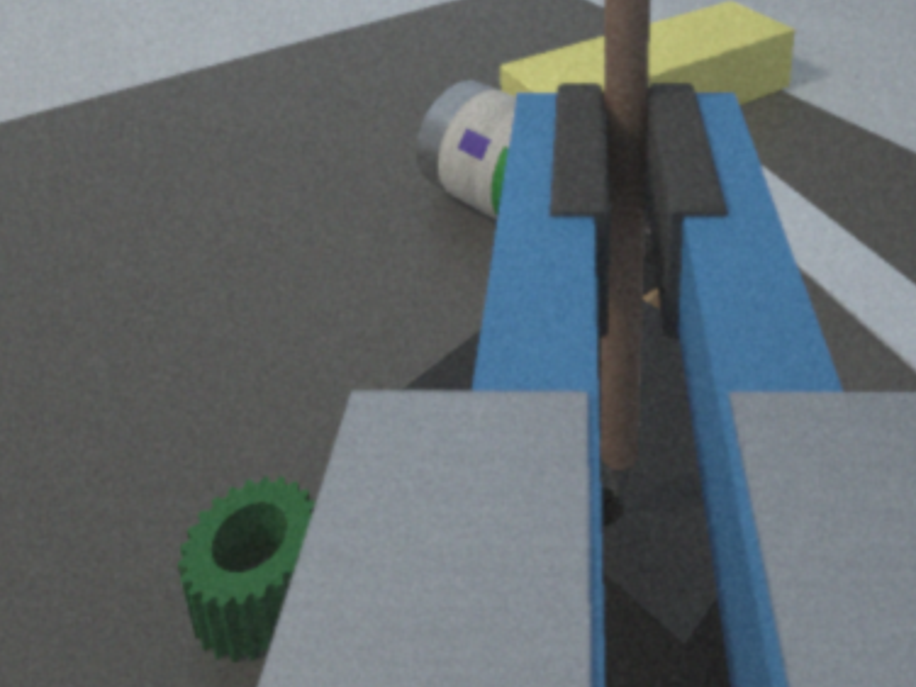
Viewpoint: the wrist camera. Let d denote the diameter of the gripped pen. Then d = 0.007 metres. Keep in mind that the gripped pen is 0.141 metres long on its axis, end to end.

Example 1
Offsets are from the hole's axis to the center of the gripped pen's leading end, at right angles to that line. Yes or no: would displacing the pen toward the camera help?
No

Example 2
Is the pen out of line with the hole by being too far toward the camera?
Yes

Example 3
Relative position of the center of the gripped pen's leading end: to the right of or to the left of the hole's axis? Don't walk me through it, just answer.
Right

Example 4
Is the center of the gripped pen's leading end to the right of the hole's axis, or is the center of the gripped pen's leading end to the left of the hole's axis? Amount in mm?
3.1 mm right
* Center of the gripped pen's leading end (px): (618, 504)
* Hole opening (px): (602, 503)
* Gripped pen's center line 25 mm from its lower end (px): (620, 407)
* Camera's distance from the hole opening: 19.3 cm
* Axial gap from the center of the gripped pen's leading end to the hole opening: 1.6 mm
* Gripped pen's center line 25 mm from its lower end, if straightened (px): (620, 407)
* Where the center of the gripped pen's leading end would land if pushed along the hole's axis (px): (618, 509)
